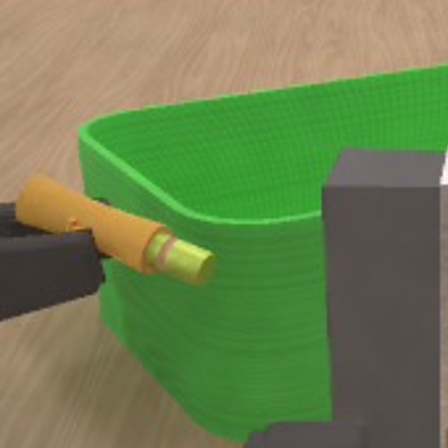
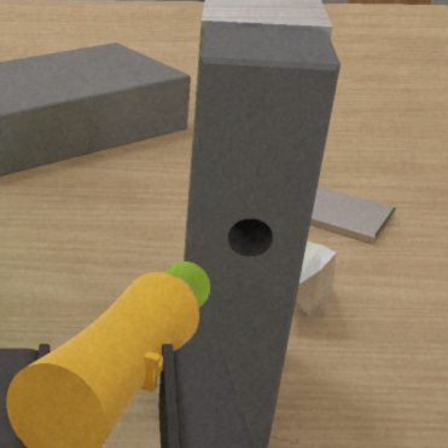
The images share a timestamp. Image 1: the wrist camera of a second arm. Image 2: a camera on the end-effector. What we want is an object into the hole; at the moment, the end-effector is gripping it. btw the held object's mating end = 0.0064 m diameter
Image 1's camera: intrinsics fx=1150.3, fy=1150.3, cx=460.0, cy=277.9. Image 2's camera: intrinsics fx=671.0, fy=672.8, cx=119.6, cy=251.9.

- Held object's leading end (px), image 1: (206, 270)
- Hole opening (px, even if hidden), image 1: (336, 329)
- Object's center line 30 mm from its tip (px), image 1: (60, 210)
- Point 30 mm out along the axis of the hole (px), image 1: (160, 325)
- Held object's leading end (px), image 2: (187, 284)
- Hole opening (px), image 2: (250, 237)
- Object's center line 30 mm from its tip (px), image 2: (86, 384)
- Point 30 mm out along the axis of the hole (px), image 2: (253, 360)
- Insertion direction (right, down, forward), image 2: [0.15, -0.53, 0.83]
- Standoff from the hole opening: 0.0240 m
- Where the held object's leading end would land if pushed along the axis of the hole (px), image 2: (197, 198)
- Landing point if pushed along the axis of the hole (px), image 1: (342, 273)
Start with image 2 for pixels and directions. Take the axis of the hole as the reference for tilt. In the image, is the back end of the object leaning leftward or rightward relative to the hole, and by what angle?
Leftward, 14°
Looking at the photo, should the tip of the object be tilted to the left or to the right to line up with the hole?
To the left.
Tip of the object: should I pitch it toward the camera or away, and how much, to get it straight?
Toward, 16°
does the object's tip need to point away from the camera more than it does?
no
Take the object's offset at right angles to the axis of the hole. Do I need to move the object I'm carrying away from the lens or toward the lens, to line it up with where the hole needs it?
I need to move it away from the lens.
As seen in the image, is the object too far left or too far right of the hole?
Too far left
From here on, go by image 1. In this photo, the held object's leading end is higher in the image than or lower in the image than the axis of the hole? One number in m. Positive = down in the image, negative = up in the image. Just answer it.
-0.0097
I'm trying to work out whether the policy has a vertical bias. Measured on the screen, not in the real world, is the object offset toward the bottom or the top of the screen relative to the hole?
Top
